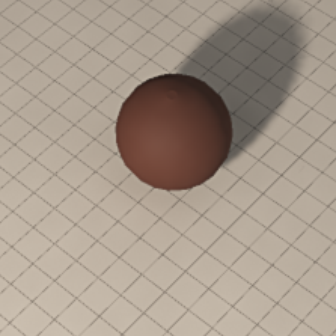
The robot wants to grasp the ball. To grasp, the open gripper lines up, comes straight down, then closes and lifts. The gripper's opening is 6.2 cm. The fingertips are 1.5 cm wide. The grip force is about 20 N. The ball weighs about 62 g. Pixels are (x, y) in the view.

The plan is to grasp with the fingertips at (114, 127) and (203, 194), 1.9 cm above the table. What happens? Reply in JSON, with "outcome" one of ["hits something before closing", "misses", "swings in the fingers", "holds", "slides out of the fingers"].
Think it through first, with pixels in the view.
Way in: clear.
The fingers overlap it by 3.9 cm from their tips.
Width at the pads: 5.6 cm
Once gripped, the pads press on it about 10° from head-on.
Weight: about 62 g
Center of mass: (174, 132), 1.3 cm horizontally from the middle of where it's gripped
The pads can hold that.
Answer: {"outcome": "holds"}
